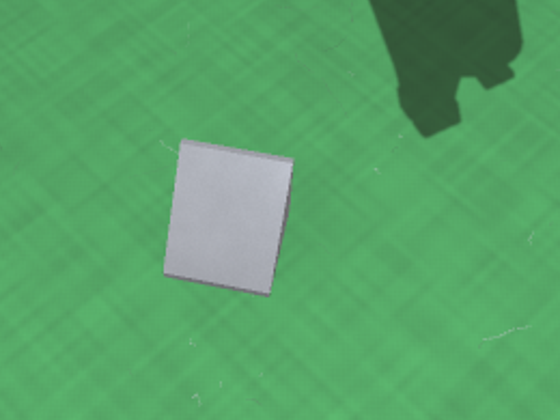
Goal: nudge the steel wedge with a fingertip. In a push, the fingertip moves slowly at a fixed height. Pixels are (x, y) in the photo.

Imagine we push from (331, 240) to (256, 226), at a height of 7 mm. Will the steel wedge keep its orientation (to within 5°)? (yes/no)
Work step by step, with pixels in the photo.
In the photo, it goes mostly left.
The center of mass is at (230, 214). Projected to the push's height, it's at (230, 221).
The push's line passes through the center of mass.
Pushing left, through the center of mass, slides it with almost no turn.
Answer: yes
